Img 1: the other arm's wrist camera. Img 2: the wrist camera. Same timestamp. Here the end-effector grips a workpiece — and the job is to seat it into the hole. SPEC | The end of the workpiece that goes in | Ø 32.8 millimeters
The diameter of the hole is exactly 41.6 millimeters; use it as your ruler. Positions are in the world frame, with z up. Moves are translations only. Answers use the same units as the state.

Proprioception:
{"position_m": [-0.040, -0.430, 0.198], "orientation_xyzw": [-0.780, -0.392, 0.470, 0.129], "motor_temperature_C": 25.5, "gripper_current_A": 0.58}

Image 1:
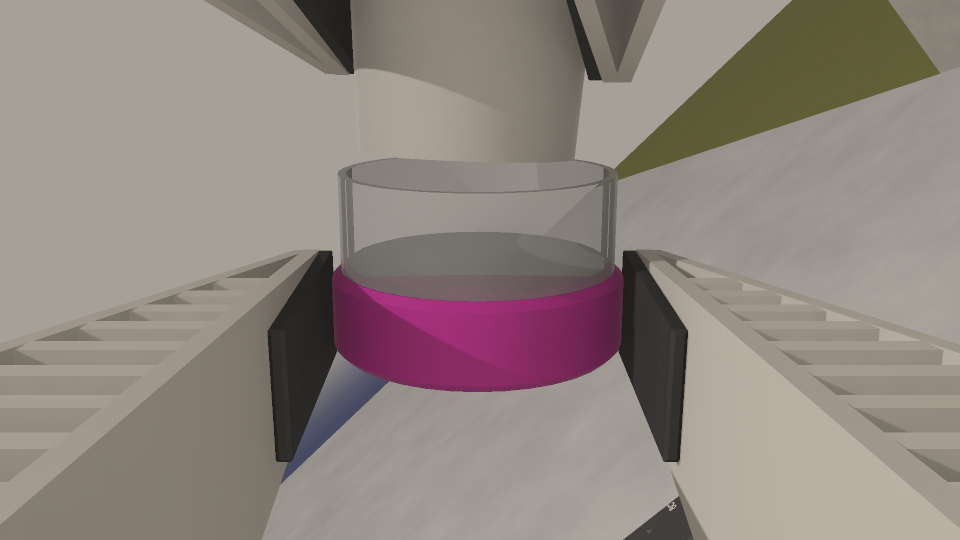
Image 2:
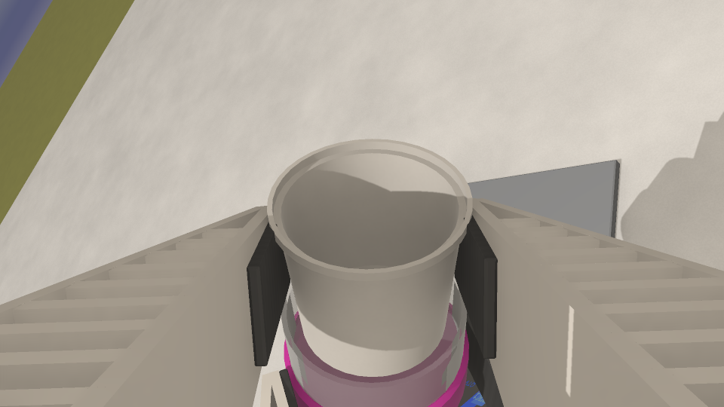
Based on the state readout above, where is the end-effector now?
[-0.040, -0.430, 0.198]
